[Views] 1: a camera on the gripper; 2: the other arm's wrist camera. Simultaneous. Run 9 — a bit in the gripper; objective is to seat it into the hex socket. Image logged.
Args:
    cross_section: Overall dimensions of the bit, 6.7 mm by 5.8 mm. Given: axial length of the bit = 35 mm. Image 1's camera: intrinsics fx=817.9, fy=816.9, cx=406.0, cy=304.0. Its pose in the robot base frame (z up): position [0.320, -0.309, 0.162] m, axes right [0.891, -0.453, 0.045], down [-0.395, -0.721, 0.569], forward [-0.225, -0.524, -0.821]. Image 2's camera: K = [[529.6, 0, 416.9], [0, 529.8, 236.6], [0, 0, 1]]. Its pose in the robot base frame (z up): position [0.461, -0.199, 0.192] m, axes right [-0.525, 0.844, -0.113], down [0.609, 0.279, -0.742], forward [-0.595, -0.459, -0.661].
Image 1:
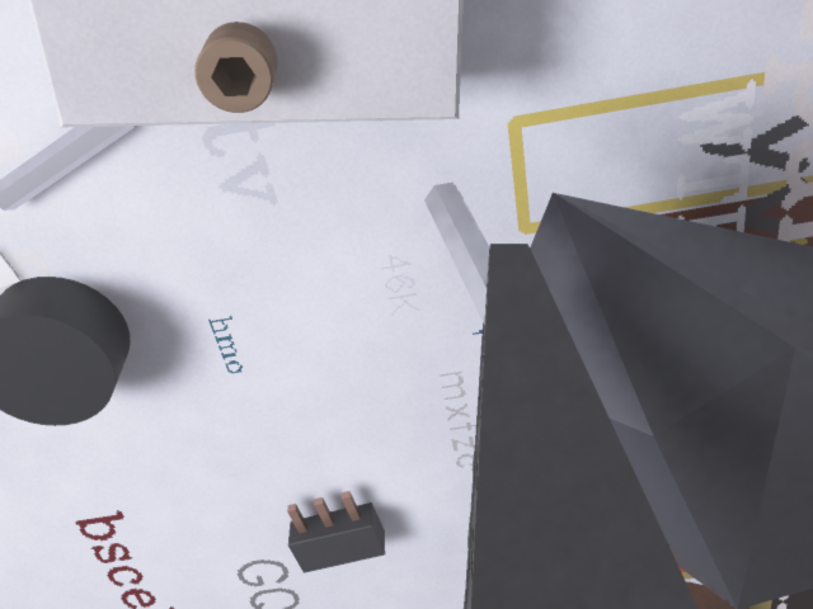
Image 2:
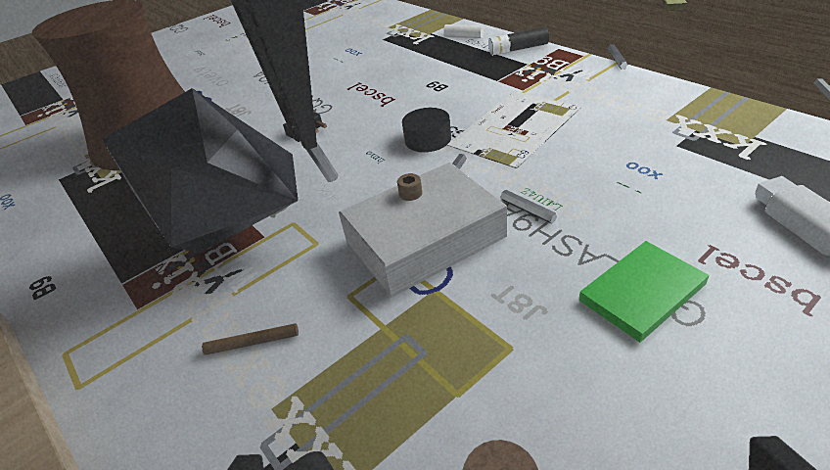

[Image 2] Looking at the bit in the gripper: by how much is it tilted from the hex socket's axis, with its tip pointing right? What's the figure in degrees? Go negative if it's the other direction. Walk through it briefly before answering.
Tip at [333, 178]
10 mm back along its center line: [323, 163]
If it were straight, that would be at [329, 162]
The difference has a component of 6.0 px left
At about 1.98 px/mm, that's 6.0 / 1.98 = 3.0 mm
Its tail end leans asin(3.0 / 10) = 17° that way, so its tip points right
Final answer: 17
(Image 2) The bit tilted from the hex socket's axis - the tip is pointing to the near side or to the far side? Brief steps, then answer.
Tip at [333, 178]
10 mm back along its center line: [323, 163]
If it were straight, that would be at [329, 162]
The difference has a component of 1.2 px to the far side
At about 1.05 px/mm, that's 1.2 / 1.05 = 1.1 mm
Its tail end leans asin(1.1 / 10) = 6° that way, so its tip points to the near side
Final answer: near side
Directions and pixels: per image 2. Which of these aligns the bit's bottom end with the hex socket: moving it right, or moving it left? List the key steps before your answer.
Tip at [333, 178], hex socket at [408, 179]
Gap along the axis ≈ 5.8 mm
Pushed straight in, it lands at [335, 187]
Its miss has a component of 73.0 px left
Scale that way ≈ 1.91 px/mm
Offset = 73.0 / 1.91 = 38.2 mm
Final answer: right
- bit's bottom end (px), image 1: [441, 195]
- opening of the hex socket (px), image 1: [233, 77]
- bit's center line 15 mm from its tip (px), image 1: [471, 253]
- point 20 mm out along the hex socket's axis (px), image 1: [215, 125]
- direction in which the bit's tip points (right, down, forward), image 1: [-0.29, -0.70, 0.65]
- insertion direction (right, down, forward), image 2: [0.11, 0.74, 0.66]
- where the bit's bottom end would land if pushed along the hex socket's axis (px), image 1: [439, 180]
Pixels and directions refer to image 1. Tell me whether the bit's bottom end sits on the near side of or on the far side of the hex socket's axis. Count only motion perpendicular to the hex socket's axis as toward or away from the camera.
far side
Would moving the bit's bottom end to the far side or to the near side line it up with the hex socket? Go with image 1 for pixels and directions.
near side
